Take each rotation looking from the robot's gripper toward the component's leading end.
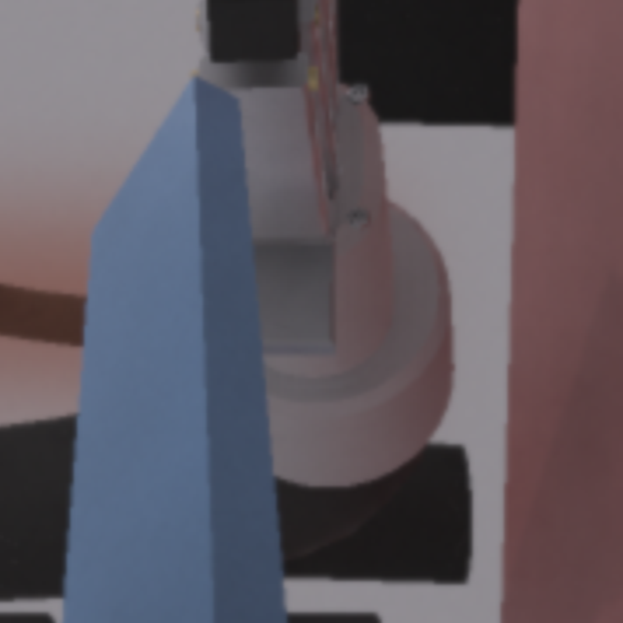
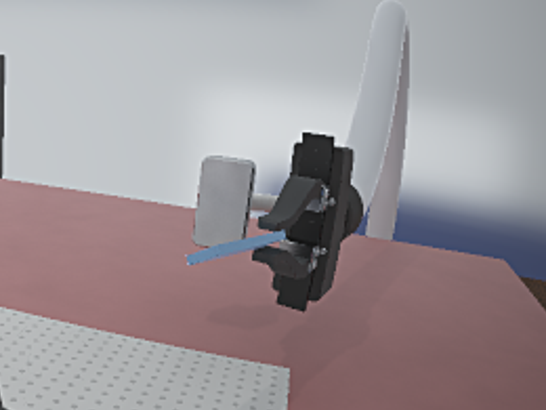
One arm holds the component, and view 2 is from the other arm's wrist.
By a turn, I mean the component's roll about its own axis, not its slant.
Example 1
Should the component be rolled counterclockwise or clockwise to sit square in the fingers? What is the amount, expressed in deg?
30.2° counterclockwise

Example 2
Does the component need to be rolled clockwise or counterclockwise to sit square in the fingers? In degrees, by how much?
30.2° counterclockwise
